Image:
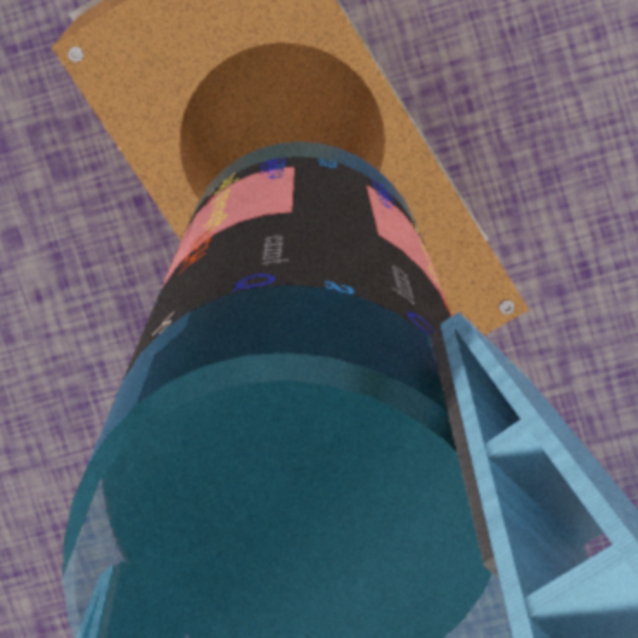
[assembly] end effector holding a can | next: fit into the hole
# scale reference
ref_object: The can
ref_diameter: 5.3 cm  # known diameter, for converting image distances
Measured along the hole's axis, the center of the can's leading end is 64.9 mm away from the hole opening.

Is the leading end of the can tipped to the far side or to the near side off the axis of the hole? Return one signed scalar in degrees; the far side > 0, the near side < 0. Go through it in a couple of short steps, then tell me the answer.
Leading end at (302, 255)
50 mm back along its center line: (300, 362)
If it were straight, that would be at (332, 391)
The difference has a component of 33.1 px to the near side
At about 5.5 px/mm, that's 33.1 / 5.5 = 6.0 mm
Its rear end leans asin(6.0 / 50) = 7° that way, so its leading end points to the far side
Answer: 7
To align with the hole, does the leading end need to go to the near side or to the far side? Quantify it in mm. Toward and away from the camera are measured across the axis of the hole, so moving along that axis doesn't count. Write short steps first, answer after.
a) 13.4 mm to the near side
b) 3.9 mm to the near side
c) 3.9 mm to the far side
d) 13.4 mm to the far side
Leading end at (302, 255), hole at (281, 143)
Gap along the axis ≈ 64.9 mm
Pushed straight in, it lands at (280, 156)
Its miss has a component of 12.6 px to the far side
Scale that way ≈ 3.21 px/mm
Offset = 12.6 / 3.21 = 3.9 mm
Answer: b
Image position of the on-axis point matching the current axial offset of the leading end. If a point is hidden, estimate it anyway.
(304, 238)
